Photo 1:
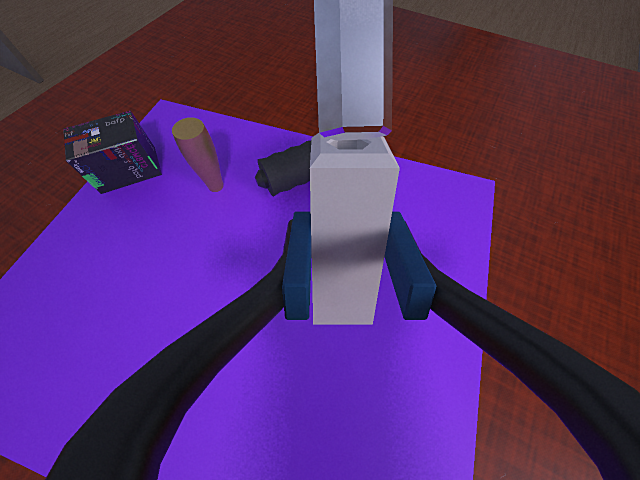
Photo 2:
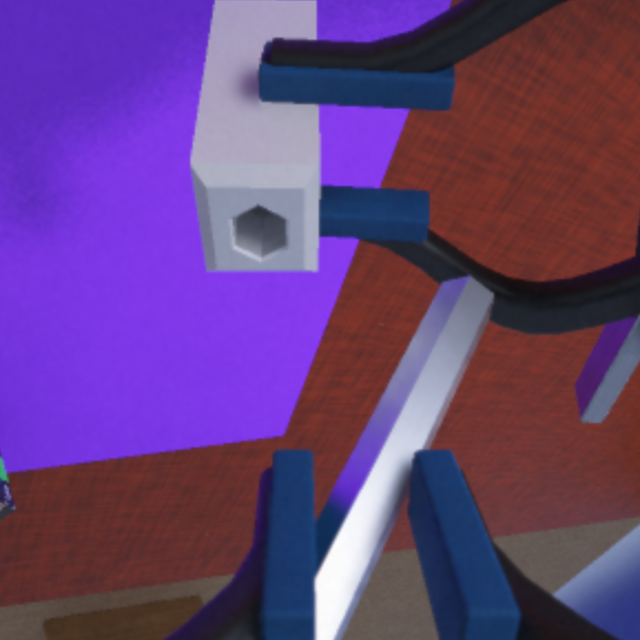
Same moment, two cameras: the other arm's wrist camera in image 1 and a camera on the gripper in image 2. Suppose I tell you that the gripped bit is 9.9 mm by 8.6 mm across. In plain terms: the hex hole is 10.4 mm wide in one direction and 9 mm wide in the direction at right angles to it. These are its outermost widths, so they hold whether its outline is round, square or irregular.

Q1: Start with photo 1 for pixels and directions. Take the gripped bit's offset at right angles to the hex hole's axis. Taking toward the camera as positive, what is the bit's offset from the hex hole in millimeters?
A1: 34.5 mm

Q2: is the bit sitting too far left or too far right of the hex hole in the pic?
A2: too far right

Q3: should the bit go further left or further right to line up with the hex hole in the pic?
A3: further left

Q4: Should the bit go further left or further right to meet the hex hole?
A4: left

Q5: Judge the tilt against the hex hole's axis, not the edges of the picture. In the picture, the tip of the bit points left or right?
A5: right

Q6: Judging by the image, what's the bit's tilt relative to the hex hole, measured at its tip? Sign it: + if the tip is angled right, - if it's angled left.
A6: 5°

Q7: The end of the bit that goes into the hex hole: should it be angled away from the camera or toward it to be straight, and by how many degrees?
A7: Away from the camera, 25°

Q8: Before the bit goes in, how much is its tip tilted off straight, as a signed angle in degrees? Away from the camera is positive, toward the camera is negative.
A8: -25°
